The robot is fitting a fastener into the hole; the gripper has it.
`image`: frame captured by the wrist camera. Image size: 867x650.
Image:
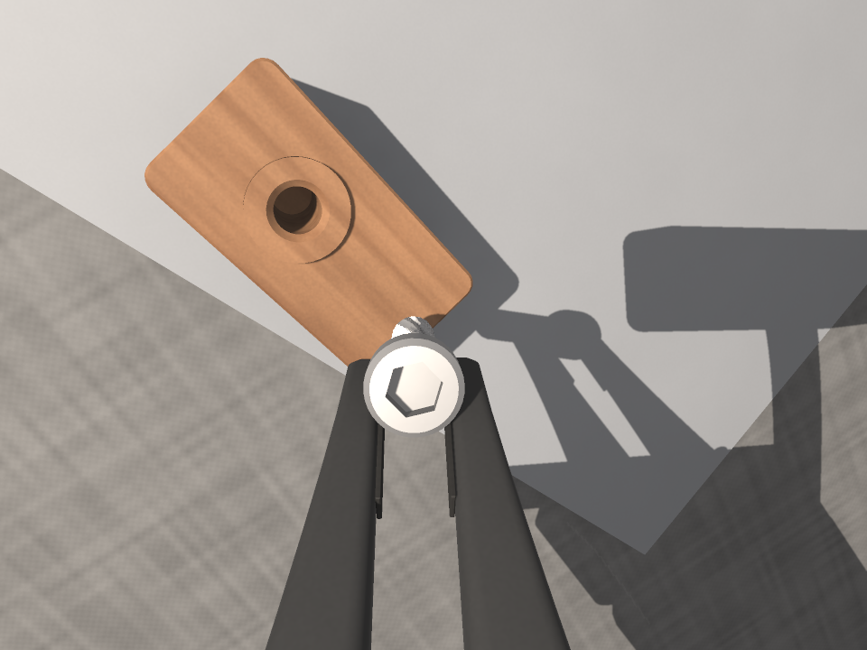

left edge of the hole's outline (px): x=273, y=212
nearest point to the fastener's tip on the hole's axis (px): x=300, y=218

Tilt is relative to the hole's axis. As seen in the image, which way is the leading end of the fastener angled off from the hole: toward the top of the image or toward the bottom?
bottom
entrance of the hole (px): x=298, y=211
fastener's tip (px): x=413, y=336

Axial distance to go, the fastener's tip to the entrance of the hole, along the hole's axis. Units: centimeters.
Can't tell exactly from nearly end-on: about 0.60 to 2.20 cm. A look from the side would help.

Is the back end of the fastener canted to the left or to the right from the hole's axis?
left

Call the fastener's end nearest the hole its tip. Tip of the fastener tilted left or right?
Right

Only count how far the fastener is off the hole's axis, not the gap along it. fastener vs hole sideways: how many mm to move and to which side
24.2 mm, left

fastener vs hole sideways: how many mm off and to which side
24.2 mm, right

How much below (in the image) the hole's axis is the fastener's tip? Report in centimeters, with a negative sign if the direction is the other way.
+2.87

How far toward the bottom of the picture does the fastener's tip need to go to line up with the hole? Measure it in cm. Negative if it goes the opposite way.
-2.87
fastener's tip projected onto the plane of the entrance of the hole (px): x=404, y=323
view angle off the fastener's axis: 8.4°
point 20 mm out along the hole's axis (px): x=303, y=225
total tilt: 16.4°
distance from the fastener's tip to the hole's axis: 3.75 cm
